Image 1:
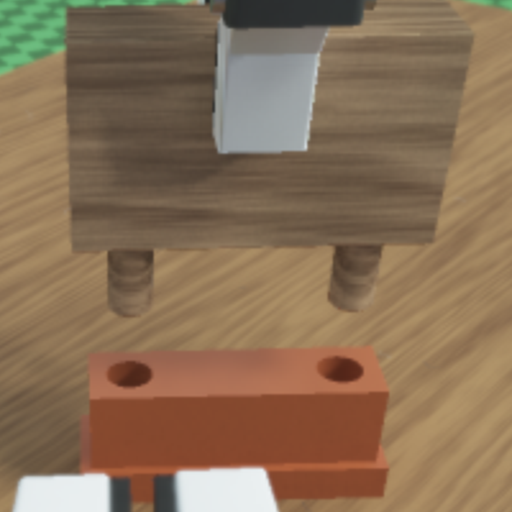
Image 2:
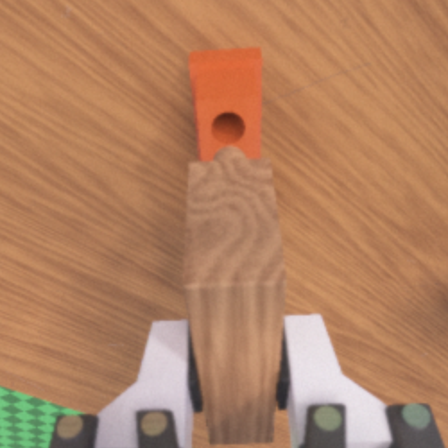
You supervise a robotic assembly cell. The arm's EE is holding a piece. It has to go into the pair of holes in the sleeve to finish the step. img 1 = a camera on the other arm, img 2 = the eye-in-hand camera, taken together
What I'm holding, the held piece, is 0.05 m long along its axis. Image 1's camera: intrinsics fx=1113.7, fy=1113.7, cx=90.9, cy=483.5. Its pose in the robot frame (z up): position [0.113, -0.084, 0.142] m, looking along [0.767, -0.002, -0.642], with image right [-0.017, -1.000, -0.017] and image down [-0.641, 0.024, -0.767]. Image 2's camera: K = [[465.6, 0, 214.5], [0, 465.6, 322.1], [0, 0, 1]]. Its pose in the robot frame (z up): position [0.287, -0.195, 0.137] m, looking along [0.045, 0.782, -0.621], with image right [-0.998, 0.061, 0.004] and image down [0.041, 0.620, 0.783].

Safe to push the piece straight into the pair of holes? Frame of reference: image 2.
Yes. It's lined up and straight, so slide it straight in.
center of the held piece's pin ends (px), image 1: (240, 304)
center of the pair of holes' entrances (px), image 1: (234, 371)
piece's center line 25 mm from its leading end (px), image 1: (250, 173)
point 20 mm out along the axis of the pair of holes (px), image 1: (242, 277)
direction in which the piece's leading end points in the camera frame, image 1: [0.02, 0.77, 0.64]
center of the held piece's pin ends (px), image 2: (232, 225)
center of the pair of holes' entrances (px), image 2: (230, 192)
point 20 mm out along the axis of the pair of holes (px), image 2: (232, 239)
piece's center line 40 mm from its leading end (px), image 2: (237, 345)
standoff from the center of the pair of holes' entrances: 14.5 mm
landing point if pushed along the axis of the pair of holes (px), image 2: (230, 192)
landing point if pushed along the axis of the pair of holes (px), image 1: (234, 371)
